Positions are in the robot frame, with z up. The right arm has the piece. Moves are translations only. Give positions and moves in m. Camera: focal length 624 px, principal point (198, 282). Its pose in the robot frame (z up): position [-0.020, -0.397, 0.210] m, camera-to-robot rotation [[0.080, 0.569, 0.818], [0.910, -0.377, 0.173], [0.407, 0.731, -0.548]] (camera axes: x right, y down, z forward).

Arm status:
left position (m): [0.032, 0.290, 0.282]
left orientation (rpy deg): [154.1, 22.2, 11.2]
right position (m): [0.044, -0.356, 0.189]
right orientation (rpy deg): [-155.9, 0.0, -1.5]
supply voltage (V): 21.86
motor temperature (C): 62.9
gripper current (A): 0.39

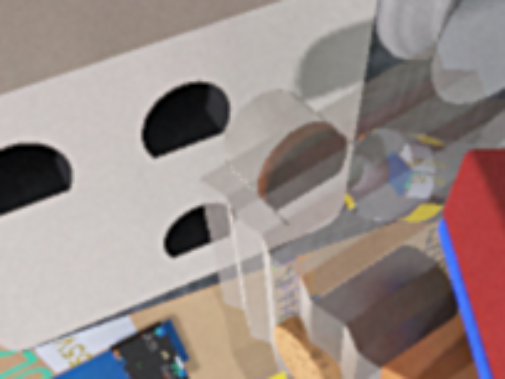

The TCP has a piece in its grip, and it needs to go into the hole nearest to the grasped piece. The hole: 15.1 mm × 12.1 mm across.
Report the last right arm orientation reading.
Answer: [-155.9, 0.0, -1.5]
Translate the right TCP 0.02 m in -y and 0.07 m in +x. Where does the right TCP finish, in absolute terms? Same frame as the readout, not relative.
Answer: [0.114, -0.376, 0.189]
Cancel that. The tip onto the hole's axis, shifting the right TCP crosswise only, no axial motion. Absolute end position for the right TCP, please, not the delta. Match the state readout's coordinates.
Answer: [0.045, -0.365, 0.189]
